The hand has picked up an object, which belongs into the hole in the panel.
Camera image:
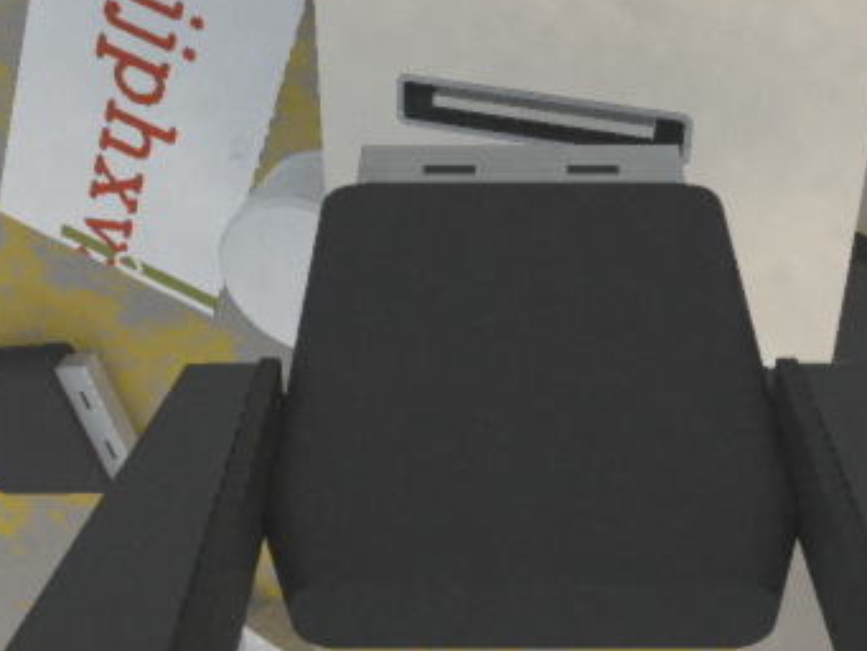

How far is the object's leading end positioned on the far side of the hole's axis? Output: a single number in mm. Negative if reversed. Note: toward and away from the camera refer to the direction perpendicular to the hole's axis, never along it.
-2
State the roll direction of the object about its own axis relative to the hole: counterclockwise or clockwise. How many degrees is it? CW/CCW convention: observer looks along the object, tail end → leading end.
0°
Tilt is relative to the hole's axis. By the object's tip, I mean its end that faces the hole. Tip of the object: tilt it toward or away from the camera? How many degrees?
Away, 4°
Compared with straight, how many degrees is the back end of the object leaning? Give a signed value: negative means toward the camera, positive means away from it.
+4°
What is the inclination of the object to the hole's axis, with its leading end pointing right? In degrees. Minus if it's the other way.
-17
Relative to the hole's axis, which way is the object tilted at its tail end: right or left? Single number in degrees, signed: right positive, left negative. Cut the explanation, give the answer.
17
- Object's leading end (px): (519, 160)
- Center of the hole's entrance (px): (539, 119)
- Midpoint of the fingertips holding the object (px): (527, 396)
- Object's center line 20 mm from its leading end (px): (524, 312)
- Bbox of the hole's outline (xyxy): [403, 80, 685, 160]
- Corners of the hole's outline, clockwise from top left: (403, 80), (685, 121), (681, 160), (403, 117)
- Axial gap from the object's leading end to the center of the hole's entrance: 12 mm
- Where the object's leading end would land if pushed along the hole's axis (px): (544, 105)
